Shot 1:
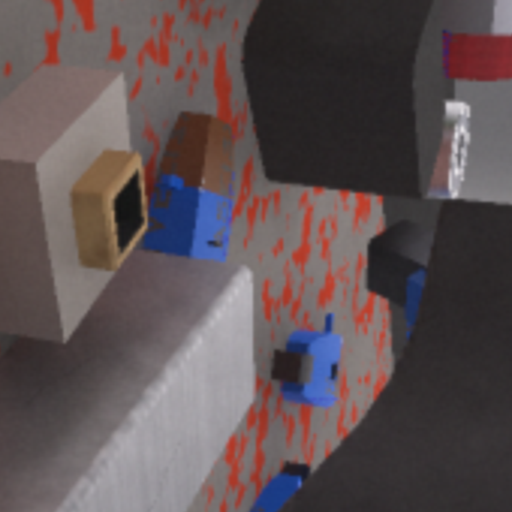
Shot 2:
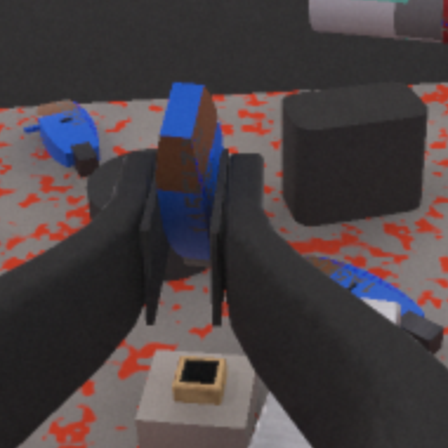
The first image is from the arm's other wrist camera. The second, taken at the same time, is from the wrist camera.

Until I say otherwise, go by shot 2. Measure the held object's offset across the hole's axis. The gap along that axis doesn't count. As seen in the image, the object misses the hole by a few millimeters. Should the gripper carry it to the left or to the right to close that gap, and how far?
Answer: To the left, 2 mm
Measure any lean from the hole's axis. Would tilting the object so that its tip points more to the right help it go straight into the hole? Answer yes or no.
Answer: no
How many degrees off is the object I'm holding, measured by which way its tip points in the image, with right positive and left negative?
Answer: 3°
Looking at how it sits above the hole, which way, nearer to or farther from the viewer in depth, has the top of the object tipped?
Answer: Toward the viewer
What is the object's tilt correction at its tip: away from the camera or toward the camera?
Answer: The tip needs 24° toward the camera.
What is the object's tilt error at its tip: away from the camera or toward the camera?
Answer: The tip is off by 24° away from the camera.
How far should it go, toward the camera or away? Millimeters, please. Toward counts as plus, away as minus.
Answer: +1 mm
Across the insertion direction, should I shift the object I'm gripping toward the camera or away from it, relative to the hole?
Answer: I should shift it toward the camera.
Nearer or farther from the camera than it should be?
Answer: farther
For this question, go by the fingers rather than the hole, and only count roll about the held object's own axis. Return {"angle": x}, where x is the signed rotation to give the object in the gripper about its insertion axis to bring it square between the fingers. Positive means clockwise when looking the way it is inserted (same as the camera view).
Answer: {"angle": -7}
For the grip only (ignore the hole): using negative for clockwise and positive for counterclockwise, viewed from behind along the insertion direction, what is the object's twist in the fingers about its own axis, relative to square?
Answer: -7°
